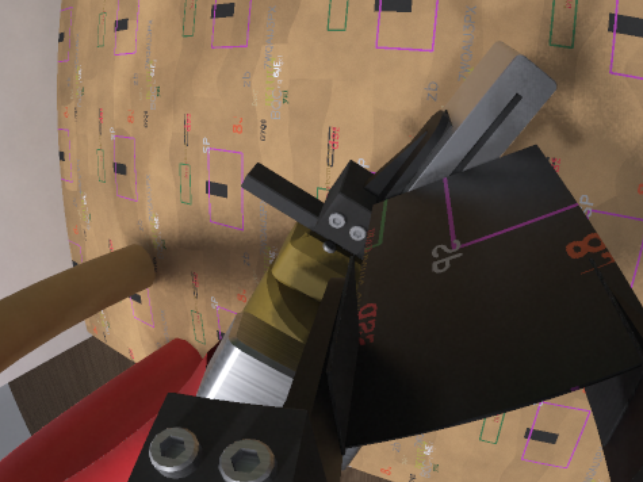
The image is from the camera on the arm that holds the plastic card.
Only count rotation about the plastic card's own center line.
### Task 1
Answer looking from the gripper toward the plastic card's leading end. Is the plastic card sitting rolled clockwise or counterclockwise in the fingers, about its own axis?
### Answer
Counterclockwise
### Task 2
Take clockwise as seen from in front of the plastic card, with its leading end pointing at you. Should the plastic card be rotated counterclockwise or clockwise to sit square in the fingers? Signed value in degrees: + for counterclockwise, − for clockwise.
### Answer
+24
